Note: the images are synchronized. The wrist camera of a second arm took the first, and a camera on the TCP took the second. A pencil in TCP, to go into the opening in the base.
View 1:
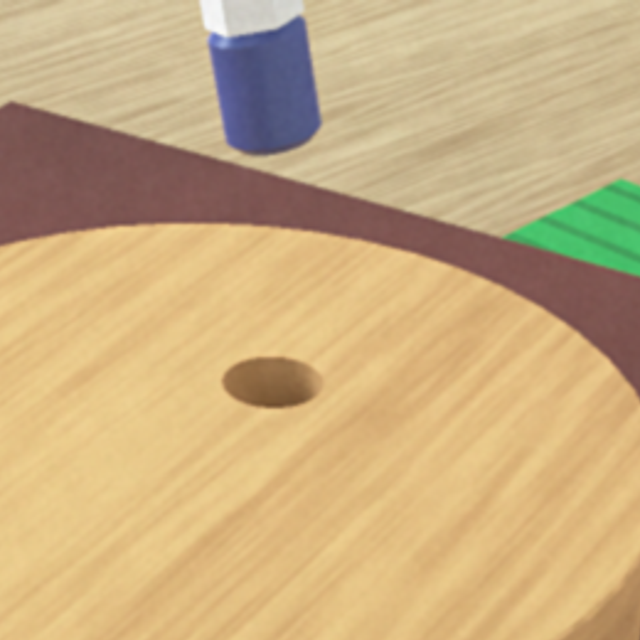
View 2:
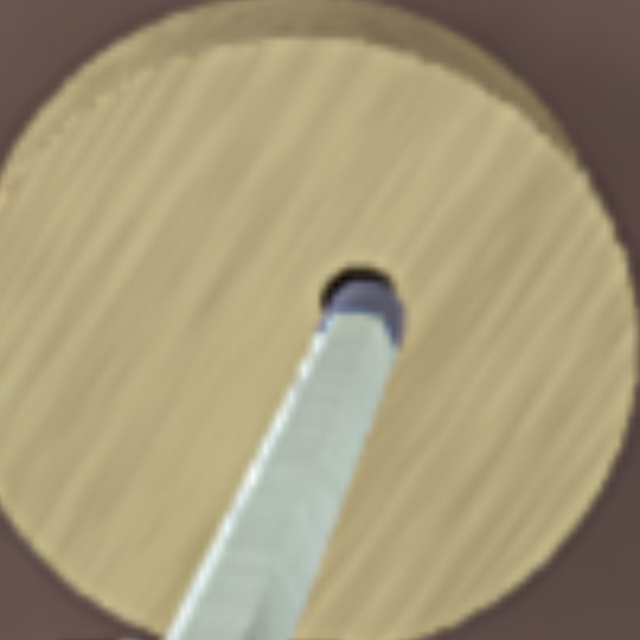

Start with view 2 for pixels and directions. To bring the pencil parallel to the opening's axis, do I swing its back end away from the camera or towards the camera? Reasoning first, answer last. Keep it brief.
Leading end at (368, 317)
50 mm back along its center line: (296, 483)
If it were straight, that would be at (405, 534)
The difference has a component of 61.5 px towards the camera
At about 9.88 px/mm, that's 61.5 / 9.88 = 6.2 mm
Its back end leans asin(6.2 / 50) = 7° that way, so its leading end points away from the camera
=> Away

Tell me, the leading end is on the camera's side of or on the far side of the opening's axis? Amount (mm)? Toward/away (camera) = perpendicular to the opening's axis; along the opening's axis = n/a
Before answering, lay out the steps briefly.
View 2: leading end at (368, 317), opening at (359, 301)
View 1: leading end at (275, 141), opening at (272, 381)
Let g be the gap along the axis, d the offset away from view 2's camera, and s the offset to the right in view 2
s ≈ 0.8 mm
In view 2 it looks 1.9 mm out along the axis: 0.39 g + 0.92 d = 1.9
In view 1 it looks 22.0 mm out along the axis: 0.86 g - 0.5 d + 0.1 s = 22.0
Solving: g = 21.4 mm, d = -7.0 mm
=> Camera's side, 7.0 mm

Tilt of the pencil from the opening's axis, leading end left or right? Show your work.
Leading end at (368, 317)
50 mm back along its center line: (296, 483)
If it were straight, that would be at (405, 534)
The difference has a component of 98.9 px left
At about 11.27 px/mm, that's 98.9 / 11.27 = 8.8 mm
Its back end leans asin(8.8 / 50) = 10° that way, so its leading end points right
=> Right
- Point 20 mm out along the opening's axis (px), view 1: (279, 189)
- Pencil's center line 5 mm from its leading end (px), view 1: (266, 89)
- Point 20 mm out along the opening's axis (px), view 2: (370, 368)
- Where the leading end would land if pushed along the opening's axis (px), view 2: (357, 248)
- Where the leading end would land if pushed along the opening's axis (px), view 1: (268, 345)
